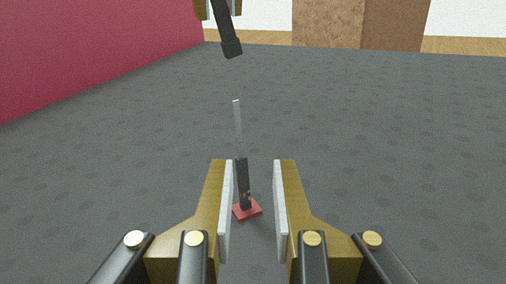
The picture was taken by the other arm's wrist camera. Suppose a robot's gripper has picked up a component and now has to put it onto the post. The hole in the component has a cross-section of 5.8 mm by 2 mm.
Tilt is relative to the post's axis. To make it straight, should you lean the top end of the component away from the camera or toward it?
away
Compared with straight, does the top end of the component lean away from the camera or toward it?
toward
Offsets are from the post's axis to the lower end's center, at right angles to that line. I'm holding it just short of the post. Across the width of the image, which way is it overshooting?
To the right.
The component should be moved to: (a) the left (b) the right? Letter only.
a
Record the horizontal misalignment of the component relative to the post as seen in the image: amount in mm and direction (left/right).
2.1 mm right
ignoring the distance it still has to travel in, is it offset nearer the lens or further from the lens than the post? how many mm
further from the lens, 9.7 mm
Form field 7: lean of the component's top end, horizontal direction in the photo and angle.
Left, 11°
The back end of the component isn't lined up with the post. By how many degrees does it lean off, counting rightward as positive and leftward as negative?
-11°
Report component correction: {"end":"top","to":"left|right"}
{"end":"top","to":"right"}
